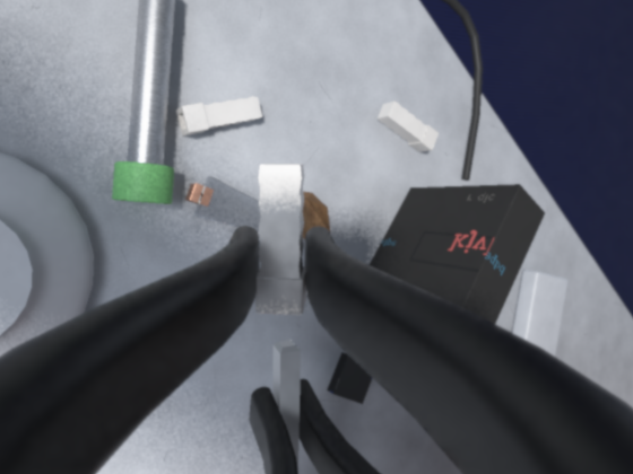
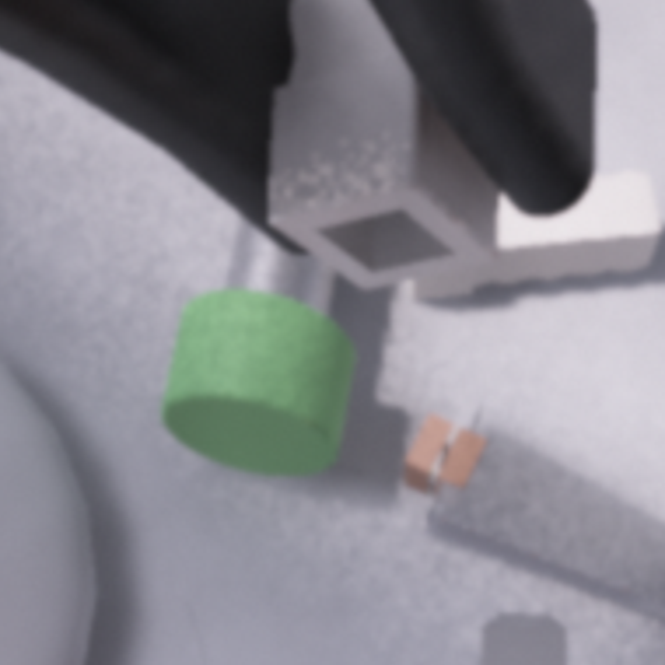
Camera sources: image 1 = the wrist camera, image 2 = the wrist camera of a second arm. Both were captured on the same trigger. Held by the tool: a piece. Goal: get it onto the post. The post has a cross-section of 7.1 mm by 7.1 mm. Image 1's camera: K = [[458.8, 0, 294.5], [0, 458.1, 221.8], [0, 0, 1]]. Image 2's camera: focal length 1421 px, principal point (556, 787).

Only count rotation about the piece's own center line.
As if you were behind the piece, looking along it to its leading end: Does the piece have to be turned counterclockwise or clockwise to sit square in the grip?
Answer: counterclockwise
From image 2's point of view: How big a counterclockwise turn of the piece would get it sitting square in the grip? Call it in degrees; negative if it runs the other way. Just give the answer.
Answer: -7.4
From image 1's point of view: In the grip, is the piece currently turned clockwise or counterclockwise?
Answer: clockwise
